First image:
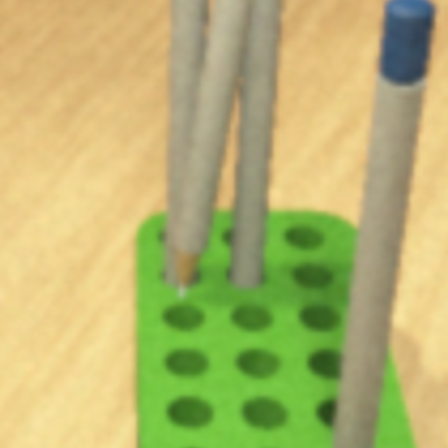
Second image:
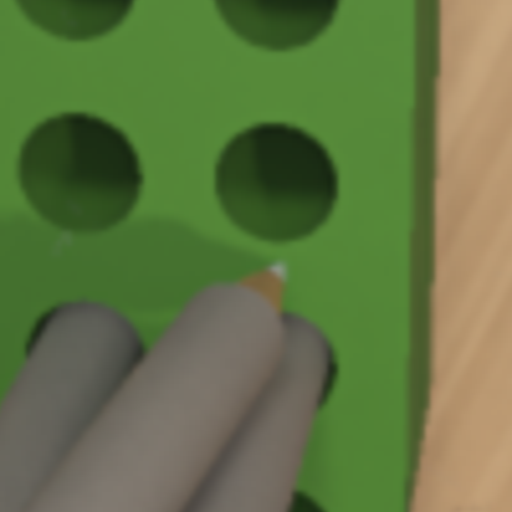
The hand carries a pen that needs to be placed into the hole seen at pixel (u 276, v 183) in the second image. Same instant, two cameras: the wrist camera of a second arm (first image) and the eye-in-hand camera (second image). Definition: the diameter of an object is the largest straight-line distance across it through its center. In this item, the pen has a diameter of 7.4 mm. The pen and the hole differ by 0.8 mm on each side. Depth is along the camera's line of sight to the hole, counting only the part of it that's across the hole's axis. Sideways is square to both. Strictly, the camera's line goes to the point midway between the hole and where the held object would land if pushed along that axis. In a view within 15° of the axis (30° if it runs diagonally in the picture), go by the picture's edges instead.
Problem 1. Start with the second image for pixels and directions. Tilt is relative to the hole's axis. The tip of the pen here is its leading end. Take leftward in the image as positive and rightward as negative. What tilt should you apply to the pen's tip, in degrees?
6°

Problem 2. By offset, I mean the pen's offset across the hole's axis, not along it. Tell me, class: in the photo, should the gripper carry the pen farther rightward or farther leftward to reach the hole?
It should carry it farther leftward.

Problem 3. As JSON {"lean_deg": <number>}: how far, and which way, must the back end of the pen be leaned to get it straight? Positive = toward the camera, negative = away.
{"lean_deg": 3}

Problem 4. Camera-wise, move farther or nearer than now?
Nearer

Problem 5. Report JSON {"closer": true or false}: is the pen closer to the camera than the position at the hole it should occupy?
{"closer": false}

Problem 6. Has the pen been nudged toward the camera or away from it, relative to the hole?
Away from it
